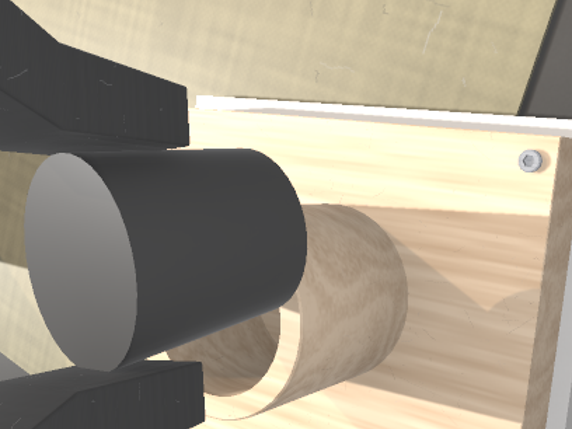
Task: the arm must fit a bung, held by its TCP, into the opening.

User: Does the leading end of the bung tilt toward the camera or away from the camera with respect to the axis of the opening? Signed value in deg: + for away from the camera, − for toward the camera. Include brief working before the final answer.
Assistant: If it were straight, the bung would be seen about 39° from end-on
It's seen about 51° from end-on
Its rear end leans 51 - 39 = 12° away from the camera, so its leading end points toward the camera
Answer: -12
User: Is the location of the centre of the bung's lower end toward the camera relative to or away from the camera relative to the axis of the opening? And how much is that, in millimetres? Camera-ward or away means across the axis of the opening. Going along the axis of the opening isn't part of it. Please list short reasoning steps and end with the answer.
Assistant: Leading end at [249, 230], opening at [214, 314]
Gap along the axis ≈ 6.2 mm
Pushed straight in, it lands at [270, 229]
Its miss has a component of 67.5 px toward the camera
Scale that way ≈ 3.95 px/mm
Offset = 67.5 / 3.95 = 17.1 mm
Answer: toward, 17.1 mm
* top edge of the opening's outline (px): [202, 233]
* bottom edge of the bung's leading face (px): [266, 311]
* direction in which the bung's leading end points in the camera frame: [0.71, -0.16, 0.68]
